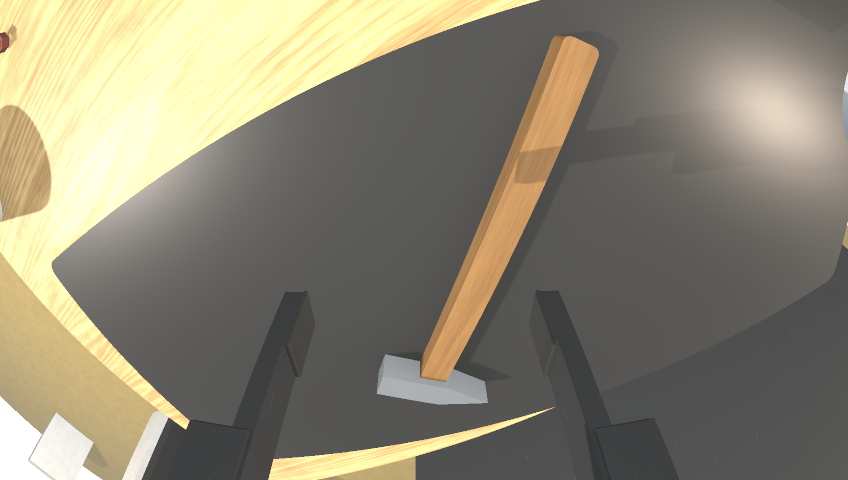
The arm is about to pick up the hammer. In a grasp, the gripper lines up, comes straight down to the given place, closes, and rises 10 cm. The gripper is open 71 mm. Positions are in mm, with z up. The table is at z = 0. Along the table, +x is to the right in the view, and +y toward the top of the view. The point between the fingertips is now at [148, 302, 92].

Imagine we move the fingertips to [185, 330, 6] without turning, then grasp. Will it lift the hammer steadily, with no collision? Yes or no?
No

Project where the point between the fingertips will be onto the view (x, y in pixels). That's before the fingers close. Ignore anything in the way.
[499, 141]
